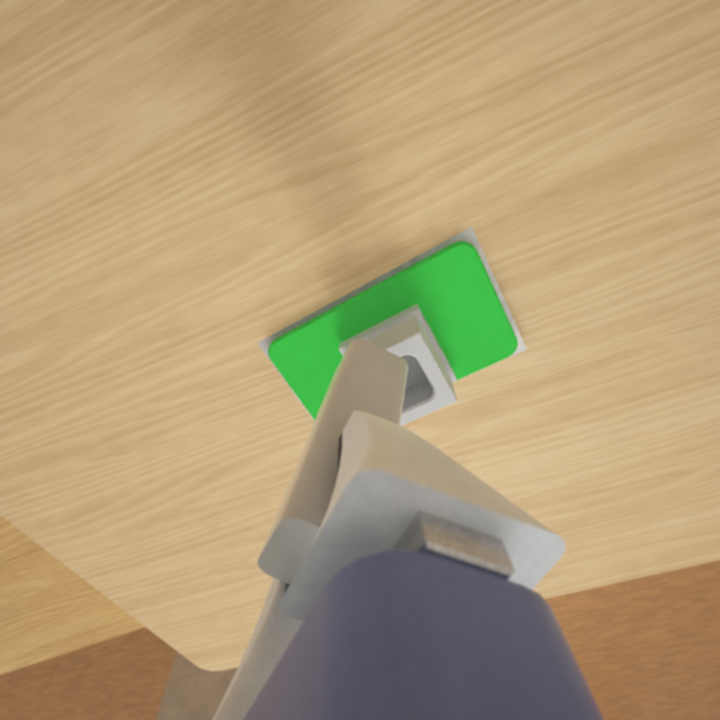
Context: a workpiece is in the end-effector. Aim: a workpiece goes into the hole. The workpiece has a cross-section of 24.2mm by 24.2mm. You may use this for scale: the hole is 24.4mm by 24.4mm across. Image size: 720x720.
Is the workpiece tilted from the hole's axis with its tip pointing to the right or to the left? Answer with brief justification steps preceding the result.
Tip at (370, 372)
20 mm back along its center line: (361, 403)
If it were straight, that would be at (368, 399)
The difference has a component of 7.2 px to the left
At about 2.88 px/mm, that's 7.2 / 2.88 = 2.5 mm
Its tail end leans asin(2.5 / 20) = 7° that way, so its tip points to the right
Final answer: right

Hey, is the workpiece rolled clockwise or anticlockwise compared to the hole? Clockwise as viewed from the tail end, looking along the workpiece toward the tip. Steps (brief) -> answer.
Across its tip, its midline runs from (342, 358) to (397, 386)
Matched to the hole, that would run from (354, 347) to (385, 396)
So it's rolled about 35° anticlockwise
Final answer: anticlockwise

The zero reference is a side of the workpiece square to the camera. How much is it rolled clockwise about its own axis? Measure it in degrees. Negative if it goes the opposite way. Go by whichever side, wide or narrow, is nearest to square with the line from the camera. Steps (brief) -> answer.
Across its tip, its midline runs from (342, 358) to (397, 386)
Square to the camera, that would run from (340, 364) to (400, 381)
So it's rolled about 12° clockwise
Final answer: 12

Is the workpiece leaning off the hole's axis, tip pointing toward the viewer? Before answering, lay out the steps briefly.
If it were straight, the workpiece would be seen about 28° from end-on
It's seen about 33° from end-on
Its tail end leans 33 - 28 = 5° away from the viewer, so its tip points toward the viewer
Final answer: yes

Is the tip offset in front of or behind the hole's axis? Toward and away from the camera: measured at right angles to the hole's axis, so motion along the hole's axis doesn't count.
in front

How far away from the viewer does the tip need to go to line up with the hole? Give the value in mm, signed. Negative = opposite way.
15.7
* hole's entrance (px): (399, 386)
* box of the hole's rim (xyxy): [361, 352, 437, 418]
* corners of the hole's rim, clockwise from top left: (361, 376), (412, 352), (437, 396), (388, 418)
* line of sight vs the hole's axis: 30°
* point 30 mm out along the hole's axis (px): (402, 426)
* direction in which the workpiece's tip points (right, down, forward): [0.17, -0.50, 0.85]
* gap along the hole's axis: 16.2 mm
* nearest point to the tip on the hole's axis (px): (401, 406)
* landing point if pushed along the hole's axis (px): (371, 354)
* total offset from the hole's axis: 19.8 mm
